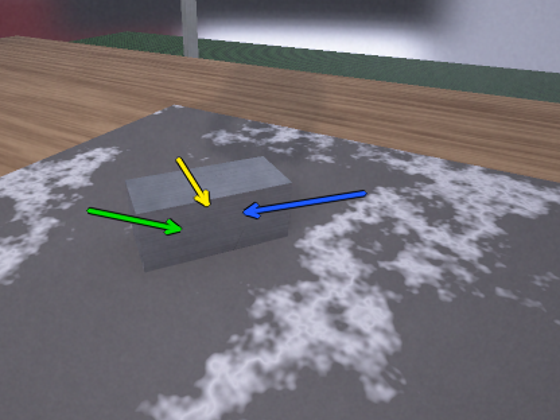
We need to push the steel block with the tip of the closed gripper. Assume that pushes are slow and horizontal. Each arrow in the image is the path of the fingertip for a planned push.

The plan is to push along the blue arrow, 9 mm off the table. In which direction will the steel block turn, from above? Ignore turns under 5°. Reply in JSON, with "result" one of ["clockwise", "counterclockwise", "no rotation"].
{"result": "no rotation"}
